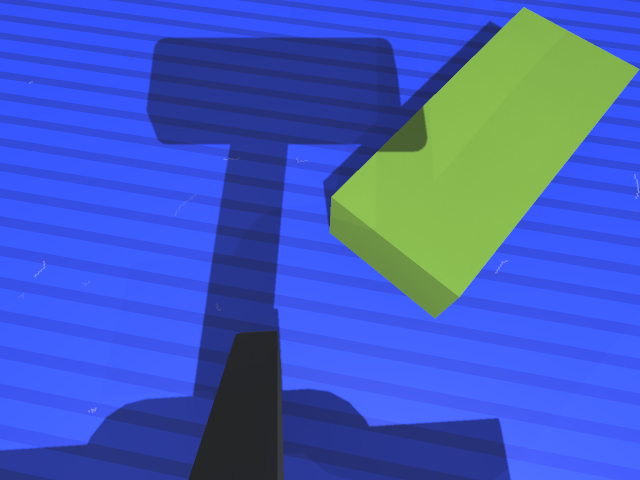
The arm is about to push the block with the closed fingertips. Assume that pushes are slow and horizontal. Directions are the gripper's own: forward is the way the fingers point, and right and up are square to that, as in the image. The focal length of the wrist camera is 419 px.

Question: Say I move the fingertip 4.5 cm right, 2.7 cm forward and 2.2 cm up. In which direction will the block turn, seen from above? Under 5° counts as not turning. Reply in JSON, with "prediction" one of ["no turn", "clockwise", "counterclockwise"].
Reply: {"prediction": "no turn"}
